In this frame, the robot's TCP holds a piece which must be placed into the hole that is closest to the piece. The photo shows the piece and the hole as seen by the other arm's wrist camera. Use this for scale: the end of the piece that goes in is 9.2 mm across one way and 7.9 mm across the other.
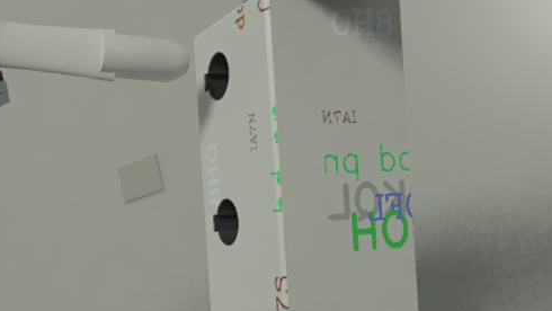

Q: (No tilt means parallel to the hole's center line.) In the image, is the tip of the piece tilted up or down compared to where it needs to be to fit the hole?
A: down
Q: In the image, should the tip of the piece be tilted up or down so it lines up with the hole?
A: up
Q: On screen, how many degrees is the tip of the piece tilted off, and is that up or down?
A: 5°, down
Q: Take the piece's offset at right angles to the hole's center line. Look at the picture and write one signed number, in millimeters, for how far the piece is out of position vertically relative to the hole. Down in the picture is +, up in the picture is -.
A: -2.6 mm
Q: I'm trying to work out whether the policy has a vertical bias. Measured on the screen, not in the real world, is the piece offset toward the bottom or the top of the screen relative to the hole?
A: Top
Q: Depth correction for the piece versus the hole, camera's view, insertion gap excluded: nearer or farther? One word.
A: farther
